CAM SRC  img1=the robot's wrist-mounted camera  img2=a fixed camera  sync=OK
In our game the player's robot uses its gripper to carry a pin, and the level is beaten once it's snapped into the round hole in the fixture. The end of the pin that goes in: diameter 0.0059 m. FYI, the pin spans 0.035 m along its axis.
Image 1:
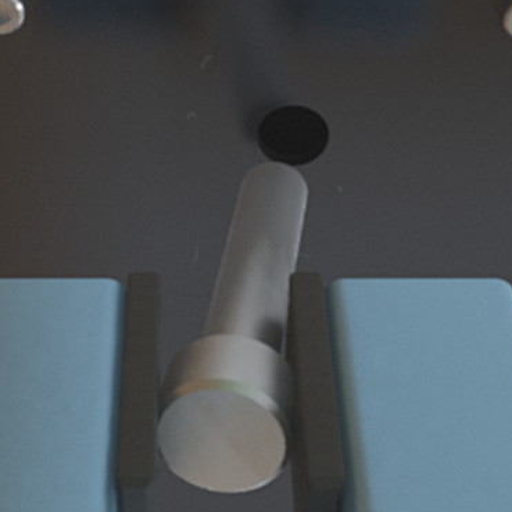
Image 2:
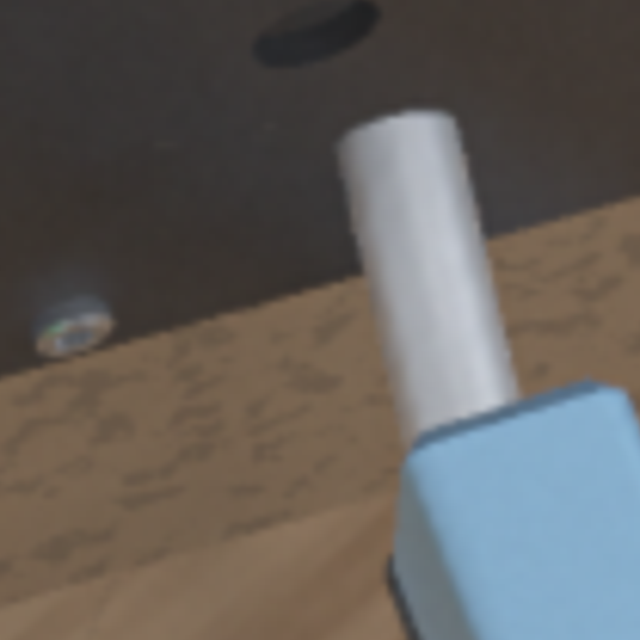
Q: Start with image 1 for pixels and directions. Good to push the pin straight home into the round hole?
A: Not yet. Tilt the pin's tail end 7 deg right and 6 deg away from the camera, pivoting on its tip. Move the pin 1.9 mm right and 2.1 mm toward the camera. Then guide it straight in.

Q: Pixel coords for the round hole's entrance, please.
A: (293,136)

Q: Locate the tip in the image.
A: (274,191)

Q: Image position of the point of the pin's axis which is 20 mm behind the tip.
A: (247,317)

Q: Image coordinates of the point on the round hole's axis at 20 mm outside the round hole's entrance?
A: (300,273)

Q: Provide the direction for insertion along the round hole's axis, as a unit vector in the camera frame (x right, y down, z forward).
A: [0.03, -0.58, 0.82]

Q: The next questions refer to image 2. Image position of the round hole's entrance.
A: (316,32)

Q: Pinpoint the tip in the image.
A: (395,135)

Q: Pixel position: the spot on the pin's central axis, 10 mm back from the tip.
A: (441,333)

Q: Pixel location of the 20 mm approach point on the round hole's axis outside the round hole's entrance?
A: (451,402)

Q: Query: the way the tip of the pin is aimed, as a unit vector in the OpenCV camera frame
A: [-0.18, -0.89, 0.42]

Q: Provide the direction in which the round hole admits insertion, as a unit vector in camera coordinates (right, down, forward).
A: [-0.28, -0.81, 0.52]

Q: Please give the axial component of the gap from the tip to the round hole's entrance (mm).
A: 5.5 mm

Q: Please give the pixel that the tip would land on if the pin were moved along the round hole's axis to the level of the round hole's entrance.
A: (359,36)

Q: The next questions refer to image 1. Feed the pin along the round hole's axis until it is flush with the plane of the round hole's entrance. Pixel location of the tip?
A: (272,156)

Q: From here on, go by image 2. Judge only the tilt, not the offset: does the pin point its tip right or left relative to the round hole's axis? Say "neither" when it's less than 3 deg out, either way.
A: right

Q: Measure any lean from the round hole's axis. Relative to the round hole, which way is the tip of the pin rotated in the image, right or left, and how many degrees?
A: Right, 7 degrees
